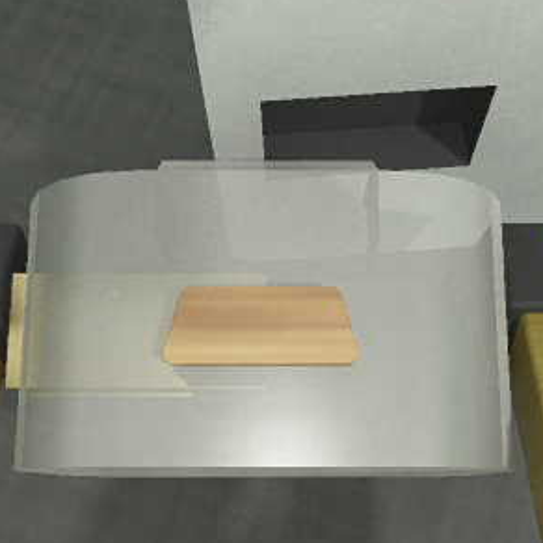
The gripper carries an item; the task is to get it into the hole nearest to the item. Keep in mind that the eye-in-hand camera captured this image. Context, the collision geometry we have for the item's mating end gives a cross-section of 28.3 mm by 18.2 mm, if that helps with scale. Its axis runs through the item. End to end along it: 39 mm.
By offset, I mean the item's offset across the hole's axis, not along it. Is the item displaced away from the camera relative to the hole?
Yes

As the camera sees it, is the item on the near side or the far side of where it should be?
the far side

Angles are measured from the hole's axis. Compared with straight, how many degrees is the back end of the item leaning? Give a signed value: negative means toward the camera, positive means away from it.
+9°

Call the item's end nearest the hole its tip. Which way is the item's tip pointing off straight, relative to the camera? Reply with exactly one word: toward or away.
toward

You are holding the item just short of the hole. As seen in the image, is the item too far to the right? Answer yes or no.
No

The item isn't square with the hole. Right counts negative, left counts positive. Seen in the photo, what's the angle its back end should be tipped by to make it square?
-5°

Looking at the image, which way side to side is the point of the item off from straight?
Right
